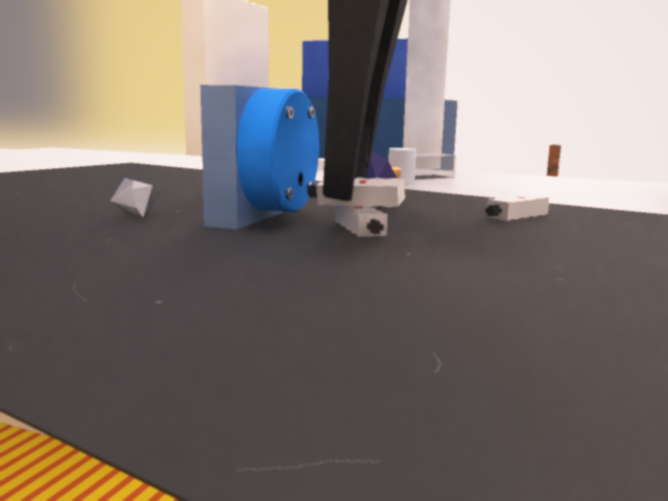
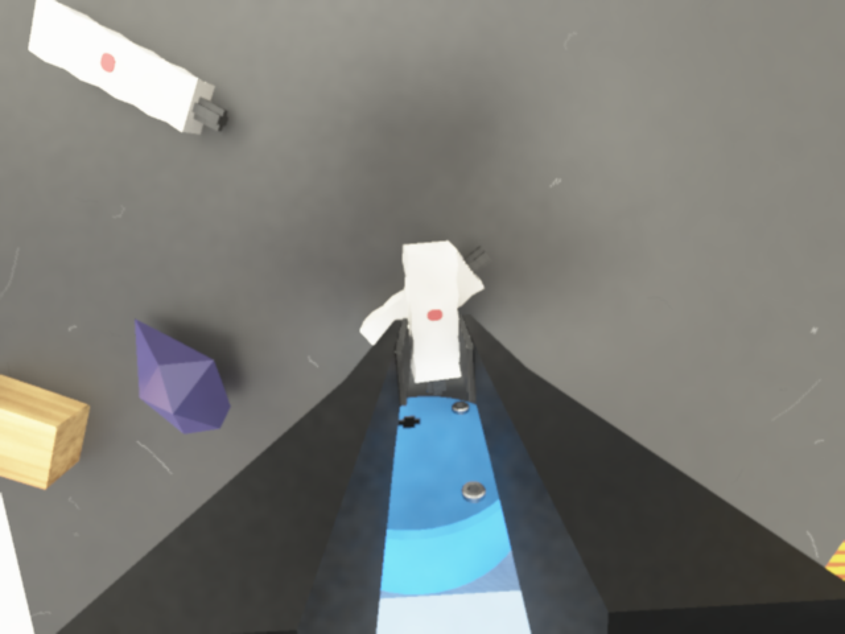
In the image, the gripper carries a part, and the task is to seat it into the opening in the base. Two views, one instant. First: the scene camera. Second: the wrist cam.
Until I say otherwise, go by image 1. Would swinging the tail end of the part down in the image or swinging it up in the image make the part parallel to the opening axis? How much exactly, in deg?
Down, 2.6 degrees

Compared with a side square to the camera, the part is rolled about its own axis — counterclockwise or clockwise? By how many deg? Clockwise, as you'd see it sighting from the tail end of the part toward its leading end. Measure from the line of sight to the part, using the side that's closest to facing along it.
Hard to tell from this view: probably between 18.0 degrees clockwise and 23.0 degrees counterclockwise. I'd look again from closer, or from another side.

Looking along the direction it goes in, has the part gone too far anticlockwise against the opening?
Yes

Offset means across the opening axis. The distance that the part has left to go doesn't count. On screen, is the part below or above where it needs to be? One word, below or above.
below

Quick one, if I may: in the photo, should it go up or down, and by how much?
Up, 6.4 mm

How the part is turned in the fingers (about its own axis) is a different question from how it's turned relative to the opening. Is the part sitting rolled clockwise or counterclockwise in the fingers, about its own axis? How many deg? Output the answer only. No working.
Counterclockwise, 8.7 degrees

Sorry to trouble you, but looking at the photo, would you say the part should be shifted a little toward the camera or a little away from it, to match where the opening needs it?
away

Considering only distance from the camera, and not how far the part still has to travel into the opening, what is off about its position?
It is too close to the camera
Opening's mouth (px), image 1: x=300, y=179
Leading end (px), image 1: x=309, y=191
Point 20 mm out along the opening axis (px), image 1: x=332, y=181
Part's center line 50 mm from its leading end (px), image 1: x=395, y=192
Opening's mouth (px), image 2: x=409, y=421
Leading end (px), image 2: x=436, y=389
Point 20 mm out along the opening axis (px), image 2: x=404, y=373
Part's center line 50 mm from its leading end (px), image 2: x=429, y=256
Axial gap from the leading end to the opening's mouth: 9.7 mm
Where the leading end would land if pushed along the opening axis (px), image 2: x=437, y=412
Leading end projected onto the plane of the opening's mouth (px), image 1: x=293, y=189

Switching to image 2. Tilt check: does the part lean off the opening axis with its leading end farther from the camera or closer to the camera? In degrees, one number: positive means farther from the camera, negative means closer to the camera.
+2.8

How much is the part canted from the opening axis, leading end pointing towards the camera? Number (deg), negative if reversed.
-2.8
